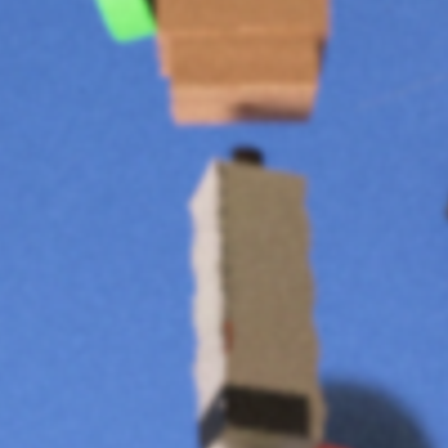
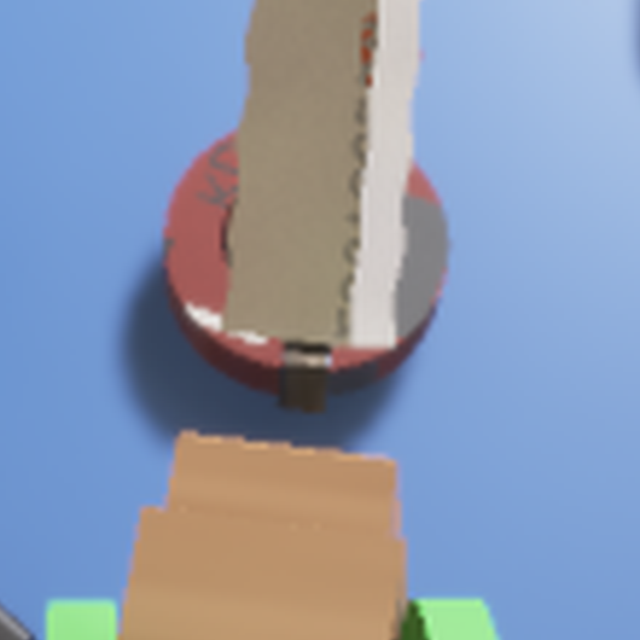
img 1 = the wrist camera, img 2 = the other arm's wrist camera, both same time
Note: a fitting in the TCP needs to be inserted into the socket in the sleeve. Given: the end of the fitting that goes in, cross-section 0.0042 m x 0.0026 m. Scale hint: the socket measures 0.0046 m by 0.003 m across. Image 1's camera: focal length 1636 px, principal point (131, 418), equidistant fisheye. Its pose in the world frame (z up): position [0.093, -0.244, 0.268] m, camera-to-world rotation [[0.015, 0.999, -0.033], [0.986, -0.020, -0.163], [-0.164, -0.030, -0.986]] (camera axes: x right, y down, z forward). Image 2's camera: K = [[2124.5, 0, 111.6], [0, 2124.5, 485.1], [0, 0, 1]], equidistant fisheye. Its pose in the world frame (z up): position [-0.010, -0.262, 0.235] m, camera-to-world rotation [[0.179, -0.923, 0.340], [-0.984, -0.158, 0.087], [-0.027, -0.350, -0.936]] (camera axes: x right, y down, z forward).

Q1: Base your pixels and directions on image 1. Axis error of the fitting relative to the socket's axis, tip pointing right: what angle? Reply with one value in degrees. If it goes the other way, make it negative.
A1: -1

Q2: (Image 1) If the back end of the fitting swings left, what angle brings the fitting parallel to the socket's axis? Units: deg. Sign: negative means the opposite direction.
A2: +1

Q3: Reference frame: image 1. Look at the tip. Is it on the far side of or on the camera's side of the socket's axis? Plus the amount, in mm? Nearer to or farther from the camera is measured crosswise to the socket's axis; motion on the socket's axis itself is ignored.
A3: 0 mm

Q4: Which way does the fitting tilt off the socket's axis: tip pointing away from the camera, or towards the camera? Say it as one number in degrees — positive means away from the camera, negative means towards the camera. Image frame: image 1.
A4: +25

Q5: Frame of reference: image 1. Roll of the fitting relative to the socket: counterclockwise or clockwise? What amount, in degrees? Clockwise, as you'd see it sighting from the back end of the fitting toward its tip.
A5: Hard to tell from this view: probably between 32 degrees clockwise and 27 degrees counterclockwise. A closer look or another angle would help.
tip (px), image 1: (246, 152)
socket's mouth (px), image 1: (243, 107)
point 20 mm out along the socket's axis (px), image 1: (246, 271)
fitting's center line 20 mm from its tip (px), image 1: (253, 291)
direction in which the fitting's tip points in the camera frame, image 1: [0.00, -0.87, 0.50]
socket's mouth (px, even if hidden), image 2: (294, 476)
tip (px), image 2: (301, 409)
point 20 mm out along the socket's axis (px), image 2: (330, 249)
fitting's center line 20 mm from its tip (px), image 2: (323, 160)
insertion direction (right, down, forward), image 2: [-0.18, 0.94, -0.29]
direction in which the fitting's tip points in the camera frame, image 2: [-0.08, 0.99, 0.13]
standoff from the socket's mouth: 6 mm
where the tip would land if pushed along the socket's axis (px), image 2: (290, 475)
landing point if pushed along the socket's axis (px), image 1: (245, 106)

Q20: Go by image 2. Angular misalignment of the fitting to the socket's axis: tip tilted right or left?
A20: right

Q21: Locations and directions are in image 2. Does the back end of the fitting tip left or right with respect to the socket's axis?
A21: left
